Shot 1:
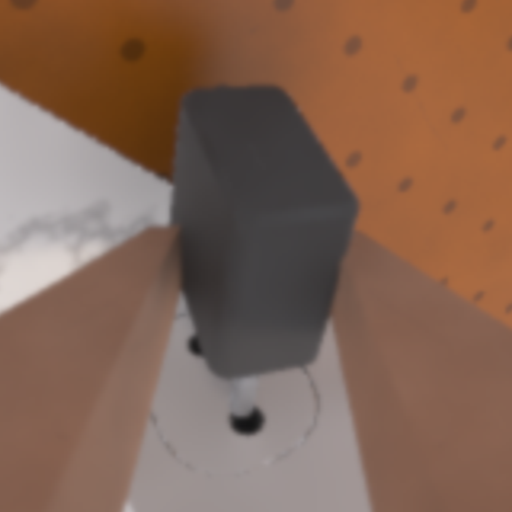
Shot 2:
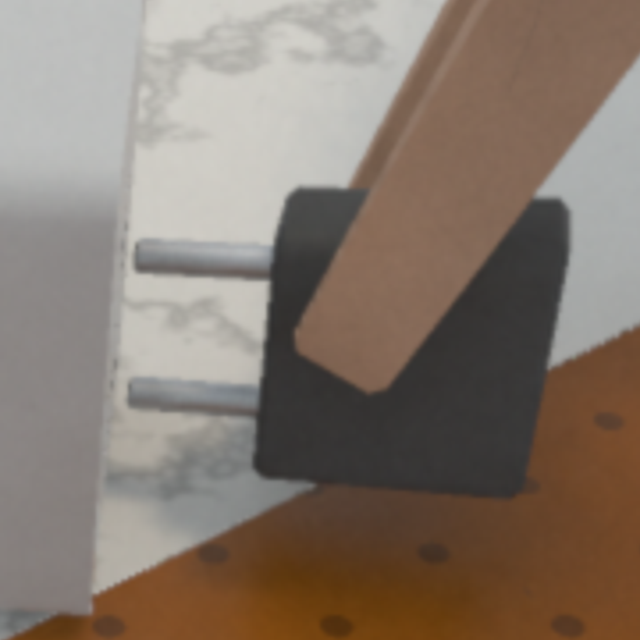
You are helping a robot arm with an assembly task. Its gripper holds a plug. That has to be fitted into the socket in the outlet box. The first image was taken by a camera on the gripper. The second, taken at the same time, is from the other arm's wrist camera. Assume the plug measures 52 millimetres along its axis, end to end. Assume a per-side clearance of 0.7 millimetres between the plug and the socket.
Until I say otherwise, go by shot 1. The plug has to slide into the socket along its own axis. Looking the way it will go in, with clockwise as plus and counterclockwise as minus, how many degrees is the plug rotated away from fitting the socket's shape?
+9°
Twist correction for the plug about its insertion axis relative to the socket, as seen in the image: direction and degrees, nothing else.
counterclockwise 9°
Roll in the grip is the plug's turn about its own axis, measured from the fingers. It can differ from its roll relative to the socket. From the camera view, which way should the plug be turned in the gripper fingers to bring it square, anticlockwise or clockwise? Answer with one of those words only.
clockwise
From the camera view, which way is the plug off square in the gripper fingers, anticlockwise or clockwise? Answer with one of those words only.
anticlockwise
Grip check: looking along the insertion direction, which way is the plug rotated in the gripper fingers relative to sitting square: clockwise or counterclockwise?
Counterclockwise
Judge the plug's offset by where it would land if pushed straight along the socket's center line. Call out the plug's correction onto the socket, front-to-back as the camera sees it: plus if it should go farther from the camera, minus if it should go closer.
-2 mm
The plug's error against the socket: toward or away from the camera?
Away
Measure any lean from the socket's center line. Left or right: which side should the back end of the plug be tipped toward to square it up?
Left
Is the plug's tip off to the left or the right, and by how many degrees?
The left, 7°
